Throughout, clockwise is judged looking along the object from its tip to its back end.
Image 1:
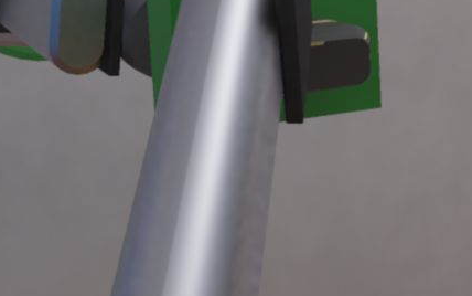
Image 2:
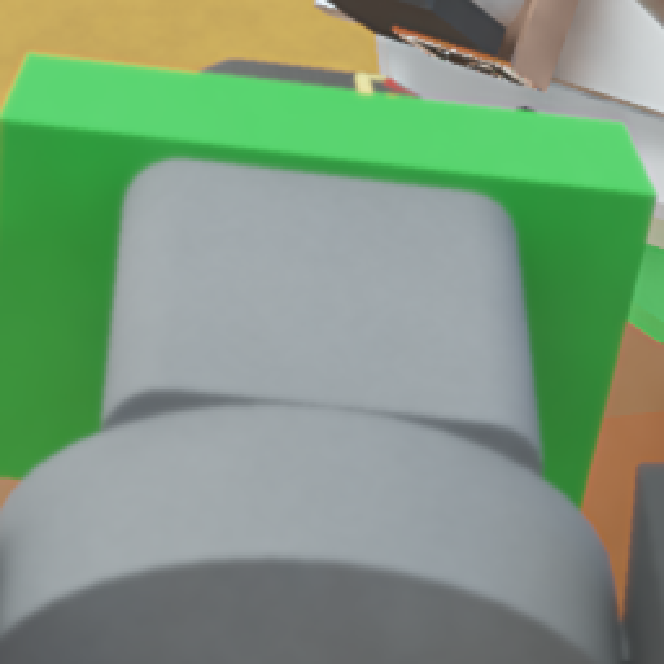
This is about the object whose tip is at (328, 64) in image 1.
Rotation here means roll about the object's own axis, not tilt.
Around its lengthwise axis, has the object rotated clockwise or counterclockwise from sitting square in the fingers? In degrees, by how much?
7° counterclockwise
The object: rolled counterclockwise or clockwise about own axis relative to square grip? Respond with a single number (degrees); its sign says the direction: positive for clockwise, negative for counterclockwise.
-7
